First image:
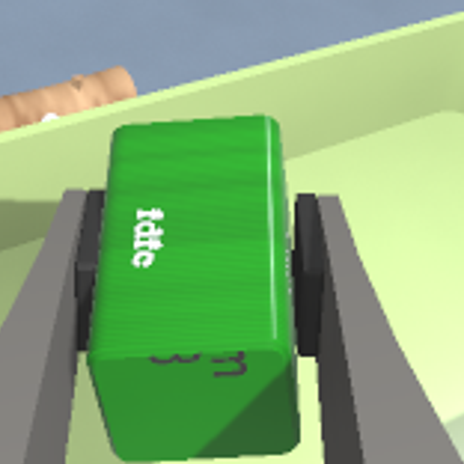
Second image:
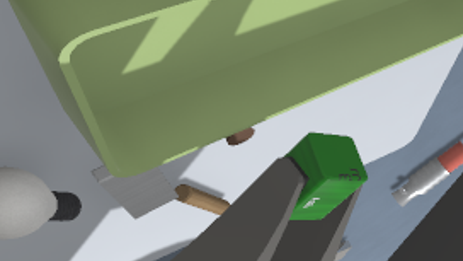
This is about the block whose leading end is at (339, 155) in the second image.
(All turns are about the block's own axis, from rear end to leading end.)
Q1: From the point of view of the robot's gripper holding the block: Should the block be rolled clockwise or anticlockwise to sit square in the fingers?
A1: clockwise
